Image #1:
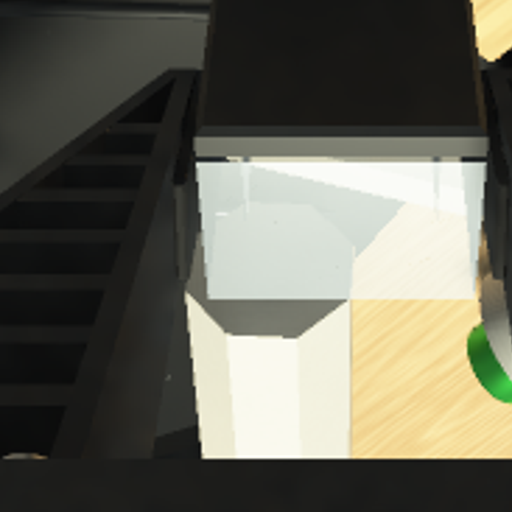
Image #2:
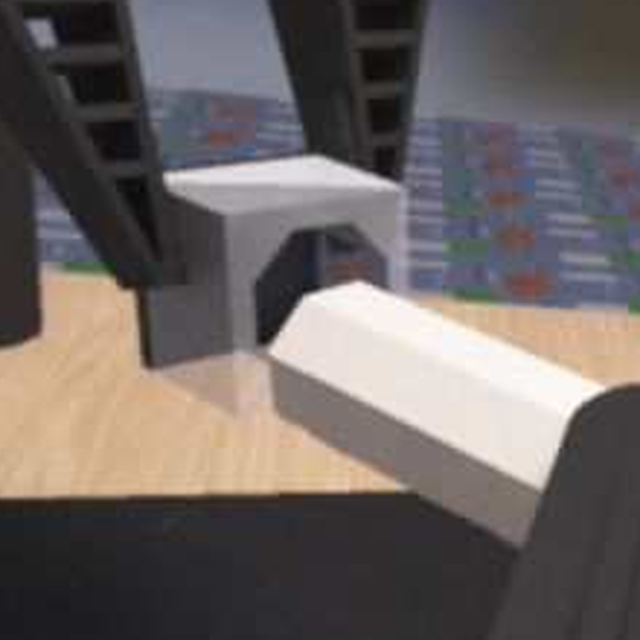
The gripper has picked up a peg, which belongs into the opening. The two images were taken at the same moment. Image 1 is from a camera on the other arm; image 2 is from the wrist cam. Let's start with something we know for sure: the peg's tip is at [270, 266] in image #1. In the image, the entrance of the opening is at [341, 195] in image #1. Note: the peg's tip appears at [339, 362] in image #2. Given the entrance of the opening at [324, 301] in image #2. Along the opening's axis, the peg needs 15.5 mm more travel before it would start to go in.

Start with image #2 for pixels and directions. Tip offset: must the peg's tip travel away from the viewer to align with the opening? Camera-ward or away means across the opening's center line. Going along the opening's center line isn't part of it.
Yes

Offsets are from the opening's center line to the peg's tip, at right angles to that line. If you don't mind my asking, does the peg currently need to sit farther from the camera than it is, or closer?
farther

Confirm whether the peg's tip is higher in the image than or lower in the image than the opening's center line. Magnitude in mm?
Lower, 7 mm

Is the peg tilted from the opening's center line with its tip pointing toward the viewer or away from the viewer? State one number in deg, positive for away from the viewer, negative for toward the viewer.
0
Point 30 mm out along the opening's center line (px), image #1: [341, 354]
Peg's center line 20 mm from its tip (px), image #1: [275, 365]
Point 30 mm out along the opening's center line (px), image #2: [465, 365]
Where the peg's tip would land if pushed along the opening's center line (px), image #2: [269, 328]
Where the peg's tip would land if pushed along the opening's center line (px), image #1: [266, 180]
